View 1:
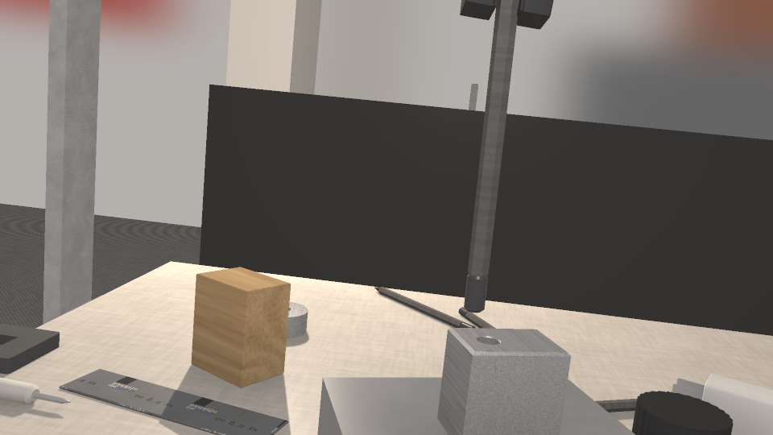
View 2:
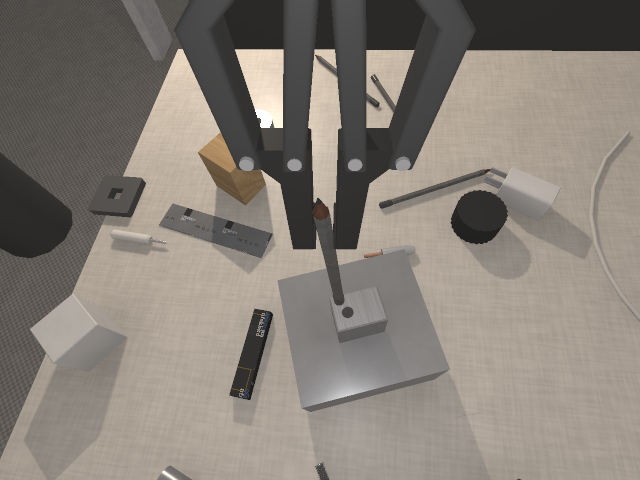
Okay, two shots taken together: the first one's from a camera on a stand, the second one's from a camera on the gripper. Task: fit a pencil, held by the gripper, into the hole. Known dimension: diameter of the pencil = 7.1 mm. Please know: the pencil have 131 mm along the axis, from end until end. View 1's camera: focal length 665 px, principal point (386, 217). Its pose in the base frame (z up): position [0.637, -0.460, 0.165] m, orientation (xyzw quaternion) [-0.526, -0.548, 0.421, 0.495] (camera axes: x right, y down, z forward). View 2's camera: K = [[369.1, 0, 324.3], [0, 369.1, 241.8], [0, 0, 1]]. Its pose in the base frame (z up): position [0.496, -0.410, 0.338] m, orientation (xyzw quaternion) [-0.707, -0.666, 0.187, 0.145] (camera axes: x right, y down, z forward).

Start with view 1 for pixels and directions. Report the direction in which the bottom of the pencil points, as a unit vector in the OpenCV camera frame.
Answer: [-0.08, 0.98, 0.20]
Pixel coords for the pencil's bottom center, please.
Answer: (473, 310)
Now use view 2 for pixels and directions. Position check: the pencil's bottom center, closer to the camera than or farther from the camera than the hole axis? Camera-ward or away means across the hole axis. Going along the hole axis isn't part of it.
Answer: Farther
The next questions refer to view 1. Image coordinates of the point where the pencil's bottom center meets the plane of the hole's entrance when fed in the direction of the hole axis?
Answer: (471, 333)
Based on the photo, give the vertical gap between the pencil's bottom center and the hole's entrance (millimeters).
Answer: 8.4 mm
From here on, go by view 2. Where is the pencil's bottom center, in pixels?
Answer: (339, 300)
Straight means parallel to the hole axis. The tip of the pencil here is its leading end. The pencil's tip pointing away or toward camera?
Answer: away
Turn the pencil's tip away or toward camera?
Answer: toward
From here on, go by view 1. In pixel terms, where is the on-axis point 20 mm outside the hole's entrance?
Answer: (495, 282)
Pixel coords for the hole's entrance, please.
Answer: (488, 340)
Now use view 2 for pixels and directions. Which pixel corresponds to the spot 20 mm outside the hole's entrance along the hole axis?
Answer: (347, 303)
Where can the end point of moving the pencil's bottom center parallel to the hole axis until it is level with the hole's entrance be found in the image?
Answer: (339, 304)
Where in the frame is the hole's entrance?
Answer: (347, 312)
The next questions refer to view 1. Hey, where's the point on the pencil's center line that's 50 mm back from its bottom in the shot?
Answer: (489, 165)
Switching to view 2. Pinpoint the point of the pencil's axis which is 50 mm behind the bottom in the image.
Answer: (334, 275)
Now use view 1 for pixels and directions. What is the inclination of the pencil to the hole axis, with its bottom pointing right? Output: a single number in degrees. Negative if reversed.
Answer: 1
